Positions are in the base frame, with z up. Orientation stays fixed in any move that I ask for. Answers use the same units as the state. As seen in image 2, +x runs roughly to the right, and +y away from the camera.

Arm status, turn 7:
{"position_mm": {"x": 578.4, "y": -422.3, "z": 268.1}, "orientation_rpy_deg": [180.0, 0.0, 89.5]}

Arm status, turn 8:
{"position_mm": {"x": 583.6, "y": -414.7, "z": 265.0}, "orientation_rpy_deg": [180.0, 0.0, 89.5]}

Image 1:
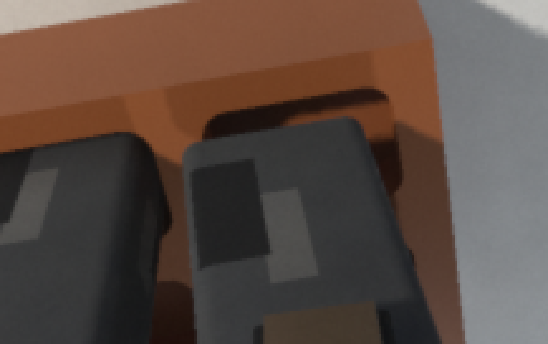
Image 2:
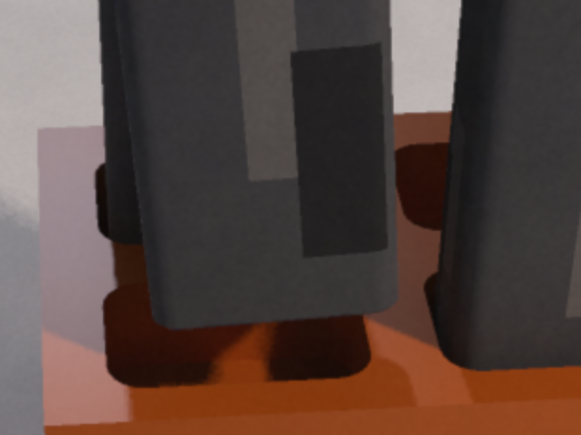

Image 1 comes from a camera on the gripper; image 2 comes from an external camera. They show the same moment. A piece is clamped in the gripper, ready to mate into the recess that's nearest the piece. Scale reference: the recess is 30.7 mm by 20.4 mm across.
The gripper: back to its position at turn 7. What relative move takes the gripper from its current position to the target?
{"x": -5.2, "y": -7.6, "z": 3.1}

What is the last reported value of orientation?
[180.0, 0.0, 89.5]

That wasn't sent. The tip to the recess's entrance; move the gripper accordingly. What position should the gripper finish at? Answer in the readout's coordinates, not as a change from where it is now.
{"x": 579.3, "y": -413.4, "z": 257.4}
